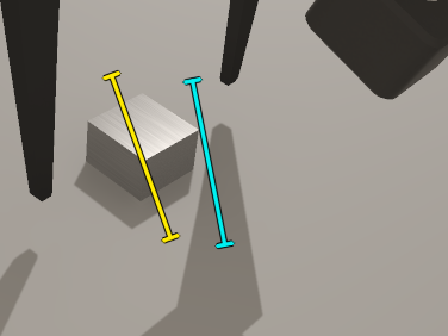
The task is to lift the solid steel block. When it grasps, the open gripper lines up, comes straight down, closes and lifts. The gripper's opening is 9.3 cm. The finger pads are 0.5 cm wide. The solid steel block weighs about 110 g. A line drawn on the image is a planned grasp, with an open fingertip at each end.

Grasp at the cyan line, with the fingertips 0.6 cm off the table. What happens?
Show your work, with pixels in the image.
Open fingertips: [192, 80] and [224, 244]
Way in: clear.
Between the pads: nothing. They close 0.2 cm to the side of it.
Answer: The fingers miss it, and close on air.
